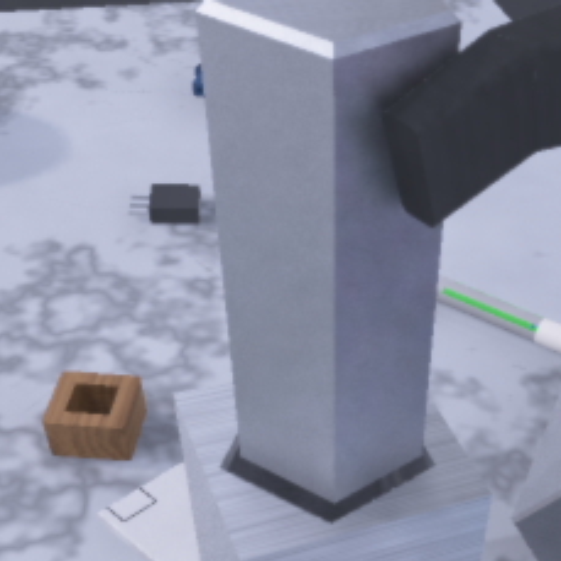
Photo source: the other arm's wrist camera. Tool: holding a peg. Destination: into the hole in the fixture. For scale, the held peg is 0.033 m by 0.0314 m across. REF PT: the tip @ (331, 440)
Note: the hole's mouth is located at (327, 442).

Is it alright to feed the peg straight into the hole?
Yes. It's lined up and straight, so guide it straight in.
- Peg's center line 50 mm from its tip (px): (330, 188)
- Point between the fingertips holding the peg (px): (315, 116)
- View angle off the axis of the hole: 47 degrees
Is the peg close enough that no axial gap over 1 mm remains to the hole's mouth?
Yes
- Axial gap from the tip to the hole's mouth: 0.3 mm
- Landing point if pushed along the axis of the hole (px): (331, 441)
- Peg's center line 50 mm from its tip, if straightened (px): (330, 188)
